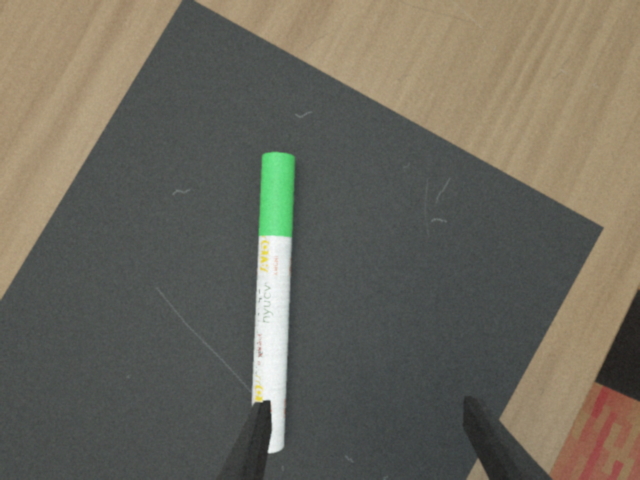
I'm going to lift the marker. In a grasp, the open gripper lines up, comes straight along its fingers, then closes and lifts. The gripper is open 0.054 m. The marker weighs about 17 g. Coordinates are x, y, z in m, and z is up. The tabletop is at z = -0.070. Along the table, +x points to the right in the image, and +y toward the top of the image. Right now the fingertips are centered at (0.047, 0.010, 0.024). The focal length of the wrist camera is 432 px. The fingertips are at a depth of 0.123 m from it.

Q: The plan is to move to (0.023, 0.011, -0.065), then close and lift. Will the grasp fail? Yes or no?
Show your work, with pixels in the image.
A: Open fingertips: (247, 348) and (357, 346)
Their height above the table: 0.005 m
Way in: clear.
The fingers overlap it by 0.012 m from their tips.
Width at the pads: 0.017 m
Once gripped, the pads press on it about 5° from head-on.
Weight: about 17 g
Center of mass: (273, 297)
The pads can hold that.
Answer: No
